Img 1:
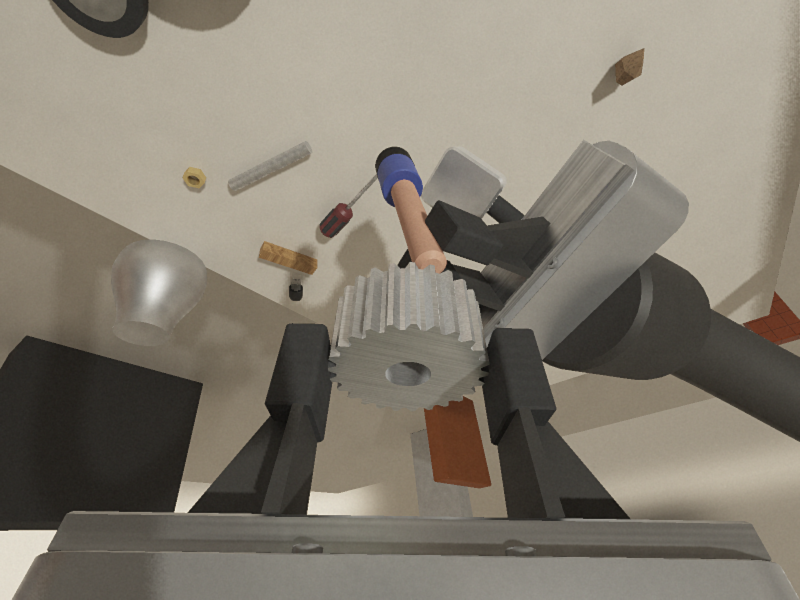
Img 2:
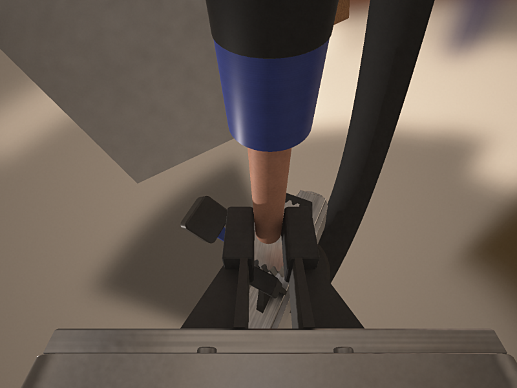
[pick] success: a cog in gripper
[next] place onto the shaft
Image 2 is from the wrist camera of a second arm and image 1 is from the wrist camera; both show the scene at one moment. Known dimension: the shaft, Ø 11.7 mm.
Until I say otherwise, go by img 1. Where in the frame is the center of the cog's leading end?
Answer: [407, 315]

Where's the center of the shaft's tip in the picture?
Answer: [431, 267]

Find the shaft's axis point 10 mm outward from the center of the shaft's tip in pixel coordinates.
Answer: [438, 285]

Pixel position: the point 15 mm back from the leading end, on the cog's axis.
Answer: [408, 357]

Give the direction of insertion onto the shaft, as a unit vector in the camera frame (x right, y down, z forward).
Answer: [-0.15, -0.65, 0.74]

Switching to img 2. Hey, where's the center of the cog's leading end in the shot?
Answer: [277, 232]

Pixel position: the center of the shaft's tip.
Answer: [268, 233]

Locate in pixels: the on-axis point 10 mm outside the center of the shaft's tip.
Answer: [268, 241]

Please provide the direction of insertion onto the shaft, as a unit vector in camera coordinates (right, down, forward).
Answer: [-0.03, -0.55, -0.83]

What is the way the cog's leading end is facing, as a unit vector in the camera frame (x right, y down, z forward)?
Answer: [-0.19, -0.47, -0.86]

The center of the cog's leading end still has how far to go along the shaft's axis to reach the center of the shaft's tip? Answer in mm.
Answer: 22 mm

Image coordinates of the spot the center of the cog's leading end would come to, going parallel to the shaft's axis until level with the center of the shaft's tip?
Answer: [279, 212]

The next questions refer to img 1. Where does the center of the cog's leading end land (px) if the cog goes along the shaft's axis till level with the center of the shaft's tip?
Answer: [396, 270]

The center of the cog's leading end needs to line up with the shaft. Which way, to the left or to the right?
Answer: right

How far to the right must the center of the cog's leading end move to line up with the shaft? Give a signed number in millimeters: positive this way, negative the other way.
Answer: 12

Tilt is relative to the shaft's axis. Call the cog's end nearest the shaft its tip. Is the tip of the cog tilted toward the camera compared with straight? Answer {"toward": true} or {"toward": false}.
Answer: {"toward": true}

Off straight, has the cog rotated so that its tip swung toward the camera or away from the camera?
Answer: Toward the camera

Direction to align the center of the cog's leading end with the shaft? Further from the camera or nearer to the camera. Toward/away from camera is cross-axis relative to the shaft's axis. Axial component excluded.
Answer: further

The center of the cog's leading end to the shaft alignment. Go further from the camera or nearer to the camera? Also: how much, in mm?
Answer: 3 mm further

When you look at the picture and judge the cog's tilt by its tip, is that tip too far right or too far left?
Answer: The tip is too far right.

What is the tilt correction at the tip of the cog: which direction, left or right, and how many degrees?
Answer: Left, 10°

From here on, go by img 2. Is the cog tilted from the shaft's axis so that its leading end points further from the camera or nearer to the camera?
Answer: nearer

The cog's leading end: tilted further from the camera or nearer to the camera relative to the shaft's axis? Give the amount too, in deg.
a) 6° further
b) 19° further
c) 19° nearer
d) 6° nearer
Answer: d

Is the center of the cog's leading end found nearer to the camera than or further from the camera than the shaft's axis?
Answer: further

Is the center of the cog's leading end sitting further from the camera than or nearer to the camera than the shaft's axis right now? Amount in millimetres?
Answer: 11 mm further
